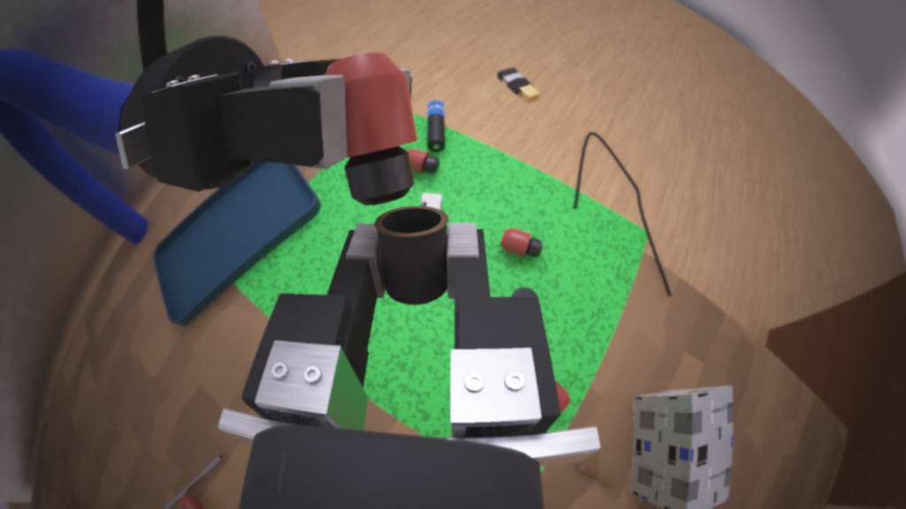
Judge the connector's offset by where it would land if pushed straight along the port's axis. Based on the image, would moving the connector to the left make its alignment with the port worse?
Yes
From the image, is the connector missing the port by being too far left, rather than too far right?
Yes
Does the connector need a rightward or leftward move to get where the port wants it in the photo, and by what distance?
Rightward, 7 mm
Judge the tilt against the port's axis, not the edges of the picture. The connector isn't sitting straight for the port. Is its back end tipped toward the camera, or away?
Away
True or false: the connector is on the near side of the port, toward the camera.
True
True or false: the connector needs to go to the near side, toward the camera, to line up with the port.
False
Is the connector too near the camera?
Yes
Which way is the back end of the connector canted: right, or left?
It's canted left.
